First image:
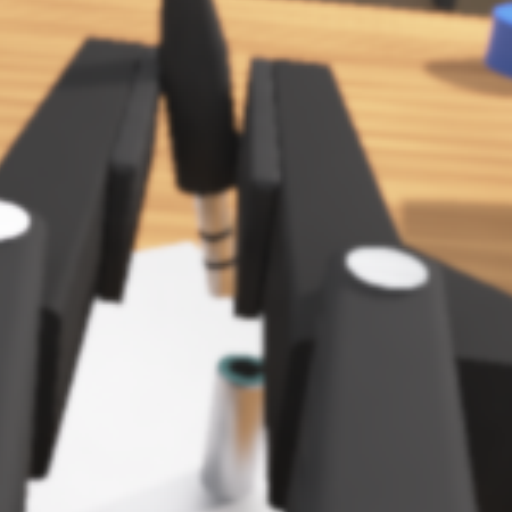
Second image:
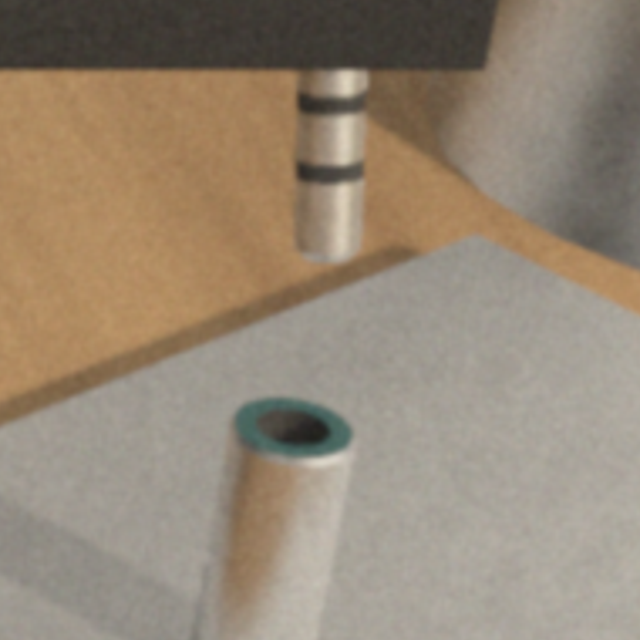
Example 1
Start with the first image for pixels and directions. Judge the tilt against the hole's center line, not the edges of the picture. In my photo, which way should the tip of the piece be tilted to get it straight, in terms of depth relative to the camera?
Toward the camera
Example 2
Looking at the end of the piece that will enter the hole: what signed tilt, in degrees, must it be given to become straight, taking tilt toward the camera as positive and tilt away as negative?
6°
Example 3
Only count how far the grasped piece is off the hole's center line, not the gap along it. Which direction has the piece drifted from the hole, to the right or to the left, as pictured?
It has drifted to the left.
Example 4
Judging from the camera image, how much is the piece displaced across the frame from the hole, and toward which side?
4 mm toward the left
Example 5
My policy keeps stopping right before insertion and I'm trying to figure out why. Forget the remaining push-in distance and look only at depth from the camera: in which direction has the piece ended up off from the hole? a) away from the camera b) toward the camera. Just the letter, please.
a
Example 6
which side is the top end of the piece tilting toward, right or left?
left
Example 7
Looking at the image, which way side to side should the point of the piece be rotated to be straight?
Left
